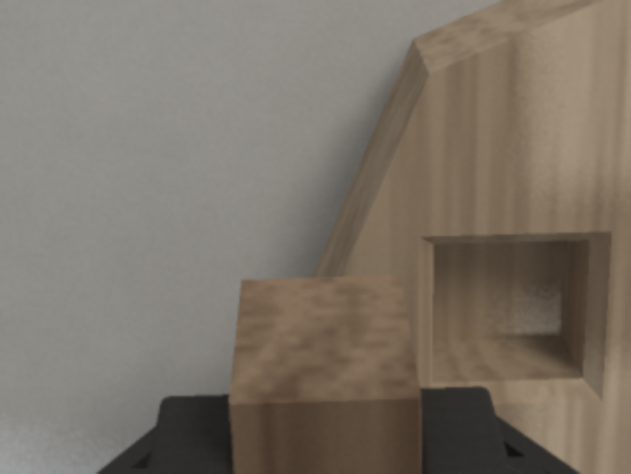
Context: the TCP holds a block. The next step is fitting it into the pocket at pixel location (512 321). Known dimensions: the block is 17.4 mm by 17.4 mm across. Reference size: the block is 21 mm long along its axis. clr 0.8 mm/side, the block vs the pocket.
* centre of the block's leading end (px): (323, 345)
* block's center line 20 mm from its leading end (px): (327, 468)
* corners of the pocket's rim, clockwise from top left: (435, 251), (594, 247), (587, 387), (434, 392)
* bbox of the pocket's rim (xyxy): [434, 247, 594, 392]
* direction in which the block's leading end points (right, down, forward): [0.00, -0.30, 0.95]

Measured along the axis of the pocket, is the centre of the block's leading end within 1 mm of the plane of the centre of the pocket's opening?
no
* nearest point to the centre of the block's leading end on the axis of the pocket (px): (530, 363)
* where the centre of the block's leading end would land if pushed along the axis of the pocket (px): (320, 303)

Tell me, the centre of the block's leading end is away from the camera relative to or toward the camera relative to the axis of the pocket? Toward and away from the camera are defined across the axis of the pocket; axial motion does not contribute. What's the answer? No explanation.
toward

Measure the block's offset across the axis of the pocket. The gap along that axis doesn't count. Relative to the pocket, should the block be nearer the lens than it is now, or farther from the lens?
Farther

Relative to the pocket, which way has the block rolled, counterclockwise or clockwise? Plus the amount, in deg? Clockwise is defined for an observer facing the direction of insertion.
counterclockwise, 1 degree

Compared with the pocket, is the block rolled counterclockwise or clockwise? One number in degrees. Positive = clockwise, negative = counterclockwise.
-1

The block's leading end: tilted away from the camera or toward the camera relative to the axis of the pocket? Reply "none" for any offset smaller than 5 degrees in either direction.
none

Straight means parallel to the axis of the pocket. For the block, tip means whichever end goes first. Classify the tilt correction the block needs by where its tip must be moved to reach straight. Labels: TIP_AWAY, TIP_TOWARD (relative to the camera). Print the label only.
TIP_AWAY

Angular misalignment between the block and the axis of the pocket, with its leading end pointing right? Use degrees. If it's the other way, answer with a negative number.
1
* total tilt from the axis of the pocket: 3 degrees
